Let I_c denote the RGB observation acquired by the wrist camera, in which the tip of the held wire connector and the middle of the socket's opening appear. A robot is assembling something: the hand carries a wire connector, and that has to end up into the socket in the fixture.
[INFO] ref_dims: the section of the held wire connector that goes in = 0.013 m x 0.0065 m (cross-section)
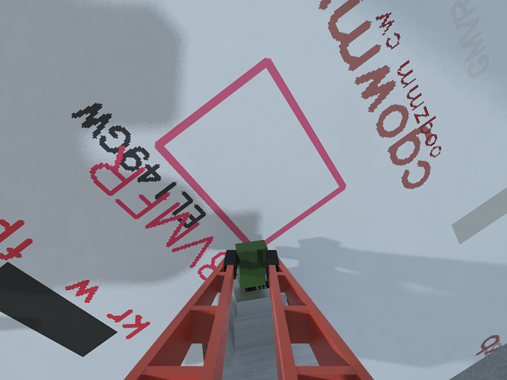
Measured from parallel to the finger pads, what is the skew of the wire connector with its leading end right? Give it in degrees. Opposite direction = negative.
0
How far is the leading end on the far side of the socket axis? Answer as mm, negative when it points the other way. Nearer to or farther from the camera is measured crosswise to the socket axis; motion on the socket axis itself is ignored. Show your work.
Leading end at [251, 282], socket at [257, 284]
Gap along the axis ≈ 2.0 mm
Pushed straight in, it lands at [251, 285]
Its miss has a component of 0.9 px toward the camera
Scale that way ≈ 1.36 px/mm
Offset = 0.9 / 1.36 = 0.7 mm
So: -0.7
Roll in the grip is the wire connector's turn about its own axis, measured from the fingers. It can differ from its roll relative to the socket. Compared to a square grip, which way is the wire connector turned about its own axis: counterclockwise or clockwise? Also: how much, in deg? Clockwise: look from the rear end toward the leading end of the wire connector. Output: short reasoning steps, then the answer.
Across its leading end, its midline runs from [239, 284] to [263, 280]
Square in the fingers, that would run from [238, 282] to [264, 282]
So it's rolled about 14° counterclockwise
So: counterclockwise, 14 degrees
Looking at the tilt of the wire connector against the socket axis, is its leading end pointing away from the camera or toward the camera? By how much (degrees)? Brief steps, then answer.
If it were straight, the wire connector would be seen about 48° from end-on
It's seen about 48° from end-on
Its rear end leans 48 - 48 = 0°
So: 0 degrees
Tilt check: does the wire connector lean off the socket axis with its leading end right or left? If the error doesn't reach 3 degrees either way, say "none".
none
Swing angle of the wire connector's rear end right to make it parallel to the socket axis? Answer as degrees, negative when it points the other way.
0
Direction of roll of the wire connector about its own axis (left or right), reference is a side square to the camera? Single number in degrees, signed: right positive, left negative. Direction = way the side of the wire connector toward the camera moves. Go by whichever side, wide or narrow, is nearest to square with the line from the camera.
13
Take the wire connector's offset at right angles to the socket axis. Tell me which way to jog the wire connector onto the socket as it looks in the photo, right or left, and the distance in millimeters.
Right, 3.1 millimeters
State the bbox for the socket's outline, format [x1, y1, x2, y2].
[243, 278, 272, 291]
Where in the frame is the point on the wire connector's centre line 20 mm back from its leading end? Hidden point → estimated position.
[251, 251]
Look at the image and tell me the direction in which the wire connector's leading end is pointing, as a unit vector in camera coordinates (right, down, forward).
[0.00, 0.90, 0.45]
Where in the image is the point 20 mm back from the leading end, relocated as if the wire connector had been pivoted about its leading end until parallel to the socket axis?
[251, 250]
